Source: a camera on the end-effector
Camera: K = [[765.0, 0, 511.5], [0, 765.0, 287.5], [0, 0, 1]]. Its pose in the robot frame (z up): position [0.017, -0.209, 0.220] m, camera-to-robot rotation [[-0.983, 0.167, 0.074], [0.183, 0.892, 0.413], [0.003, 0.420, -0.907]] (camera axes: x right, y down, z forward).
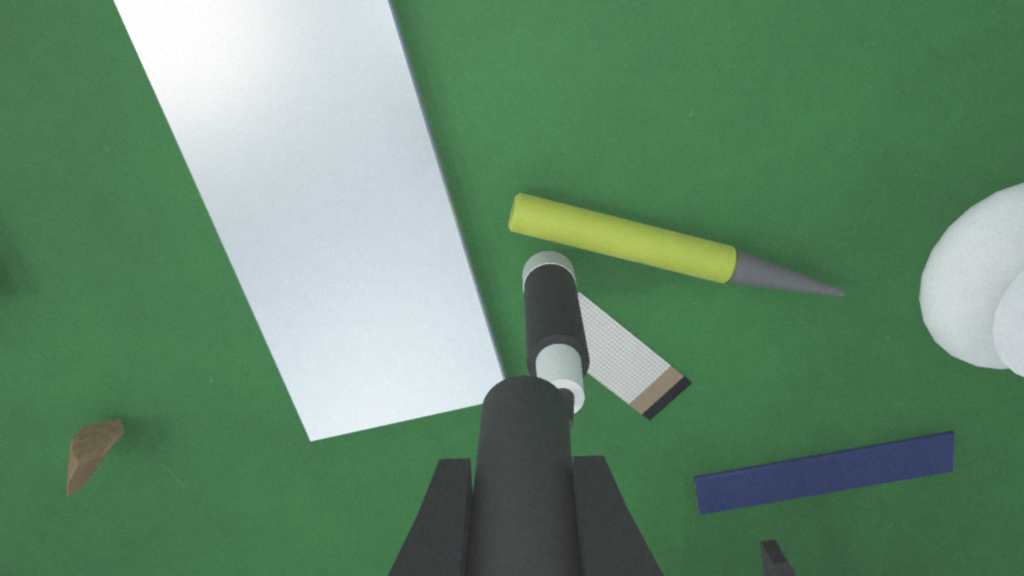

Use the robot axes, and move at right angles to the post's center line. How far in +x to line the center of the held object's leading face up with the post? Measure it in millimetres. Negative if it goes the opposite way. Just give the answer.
-6

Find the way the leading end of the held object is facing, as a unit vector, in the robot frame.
[-0.02, 0.01, -1.00]

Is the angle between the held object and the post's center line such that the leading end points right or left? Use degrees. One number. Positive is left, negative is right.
-1.4

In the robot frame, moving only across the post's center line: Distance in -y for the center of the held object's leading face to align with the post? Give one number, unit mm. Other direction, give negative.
-18

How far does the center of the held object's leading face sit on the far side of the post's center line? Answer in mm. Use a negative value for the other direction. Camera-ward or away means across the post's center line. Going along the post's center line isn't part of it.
-18

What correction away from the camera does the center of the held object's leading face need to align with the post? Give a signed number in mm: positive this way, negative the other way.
18

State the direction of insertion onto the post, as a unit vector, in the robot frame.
[0.00, 0.00, -1.00]

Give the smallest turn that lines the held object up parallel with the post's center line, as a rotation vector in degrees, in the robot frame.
[0, -1, 0]
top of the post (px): (565, 424)
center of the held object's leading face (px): (524, 411)
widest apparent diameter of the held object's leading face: 86 px
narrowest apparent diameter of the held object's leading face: 72 px
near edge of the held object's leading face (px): (521, 374)
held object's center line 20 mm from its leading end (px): (523, 483)
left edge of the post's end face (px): (557, 425)
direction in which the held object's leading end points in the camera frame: [0.02, -0.42, 0.91]
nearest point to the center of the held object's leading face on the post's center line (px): (572, 486)
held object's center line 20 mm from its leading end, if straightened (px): (527, 483)
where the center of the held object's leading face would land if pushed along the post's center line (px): (523, 355)
